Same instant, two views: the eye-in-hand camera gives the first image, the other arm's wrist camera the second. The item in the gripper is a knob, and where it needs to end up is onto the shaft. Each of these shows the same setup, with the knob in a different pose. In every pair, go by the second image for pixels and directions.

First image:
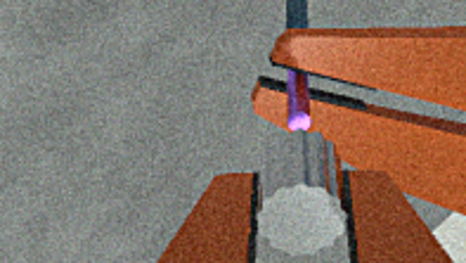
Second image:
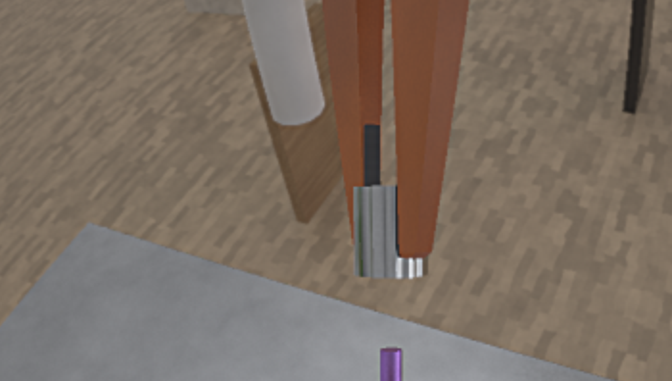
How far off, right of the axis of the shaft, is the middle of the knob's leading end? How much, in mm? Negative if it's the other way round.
0.0
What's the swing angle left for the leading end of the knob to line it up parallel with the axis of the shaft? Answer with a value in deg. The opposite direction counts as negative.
0
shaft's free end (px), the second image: (391, 349)
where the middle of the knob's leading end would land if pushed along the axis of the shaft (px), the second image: (391, 349)

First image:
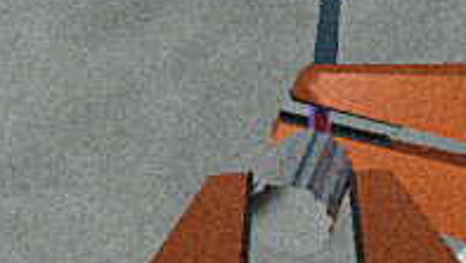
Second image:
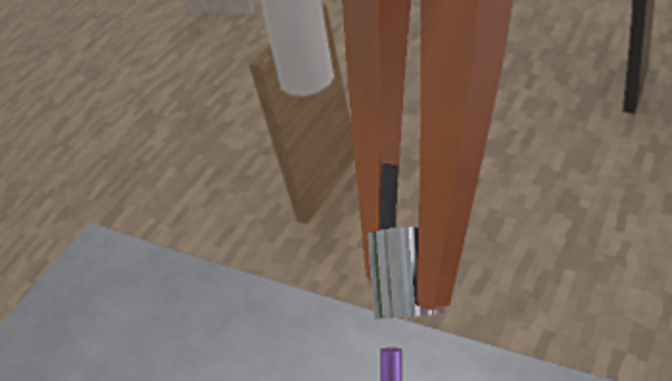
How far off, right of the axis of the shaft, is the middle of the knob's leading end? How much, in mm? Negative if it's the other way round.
4.6
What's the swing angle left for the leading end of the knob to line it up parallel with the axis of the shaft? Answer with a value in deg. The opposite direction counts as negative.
5
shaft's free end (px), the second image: (391, 349)
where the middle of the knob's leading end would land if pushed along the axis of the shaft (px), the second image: (410, 347)

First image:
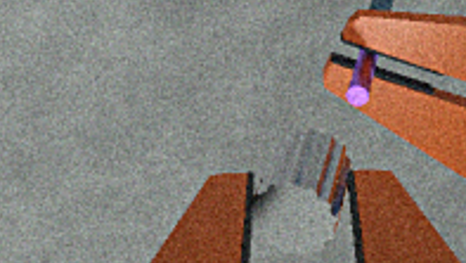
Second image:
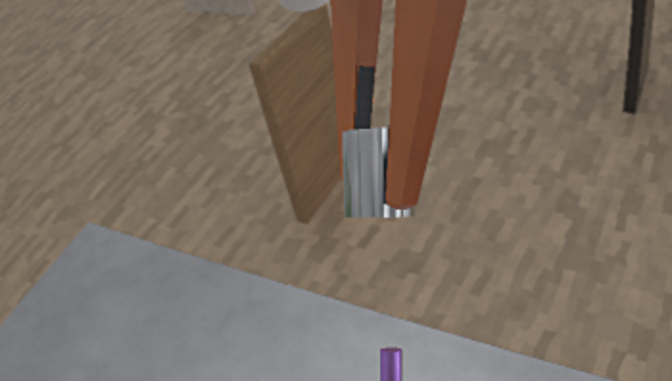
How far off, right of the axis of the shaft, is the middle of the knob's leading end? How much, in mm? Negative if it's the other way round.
-2.8
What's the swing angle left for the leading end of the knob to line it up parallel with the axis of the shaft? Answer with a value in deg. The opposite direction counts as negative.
1
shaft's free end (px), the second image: (391, 349)
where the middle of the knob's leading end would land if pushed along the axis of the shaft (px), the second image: (380, 345)

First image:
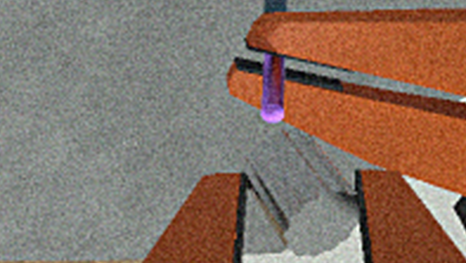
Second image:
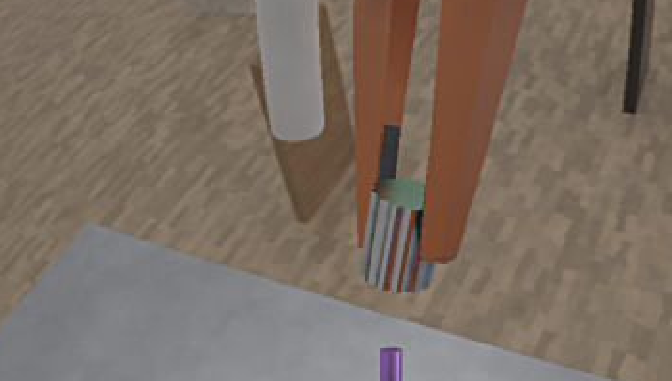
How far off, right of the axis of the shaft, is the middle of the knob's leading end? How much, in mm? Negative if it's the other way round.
1.1
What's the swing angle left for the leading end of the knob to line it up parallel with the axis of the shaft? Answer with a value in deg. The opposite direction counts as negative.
-9
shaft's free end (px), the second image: (391, 349)
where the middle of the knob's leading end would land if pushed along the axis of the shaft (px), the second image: (395, 351)

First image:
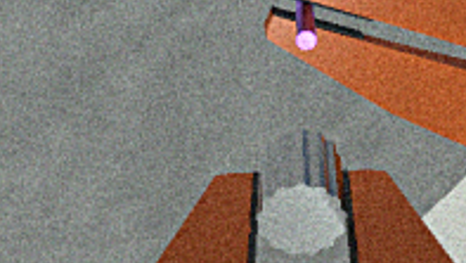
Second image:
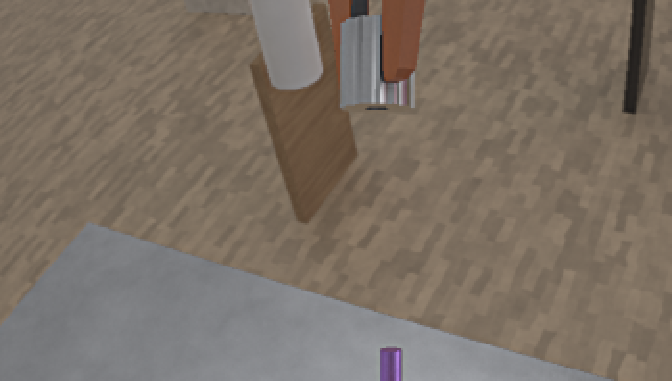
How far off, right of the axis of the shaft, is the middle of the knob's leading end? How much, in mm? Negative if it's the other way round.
-3.6
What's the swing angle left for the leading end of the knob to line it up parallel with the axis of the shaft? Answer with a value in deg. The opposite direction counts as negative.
0
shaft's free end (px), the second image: (391, 349)
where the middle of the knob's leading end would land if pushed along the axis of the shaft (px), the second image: (376, 348)

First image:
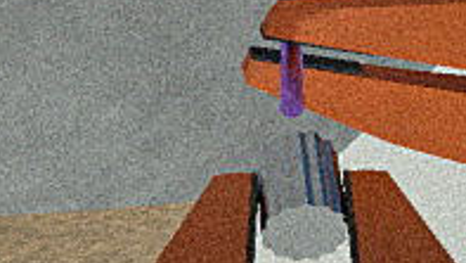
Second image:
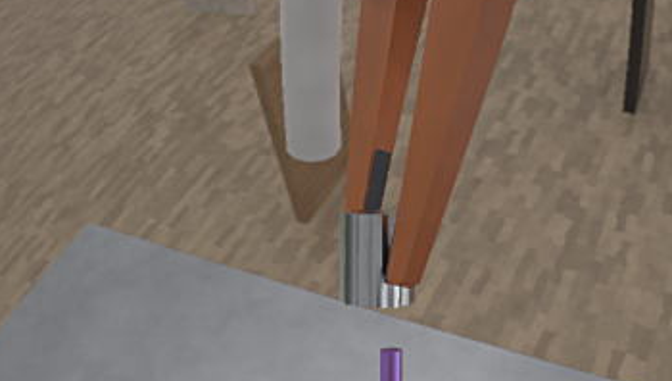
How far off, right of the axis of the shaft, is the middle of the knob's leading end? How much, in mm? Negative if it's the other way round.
-3.4
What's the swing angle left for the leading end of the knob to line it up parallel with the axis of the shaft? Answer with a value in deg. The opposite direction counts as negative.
-1
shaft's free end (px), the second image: (391, 349)
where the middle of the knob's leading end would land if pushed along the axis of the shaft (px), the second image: (377, 351)
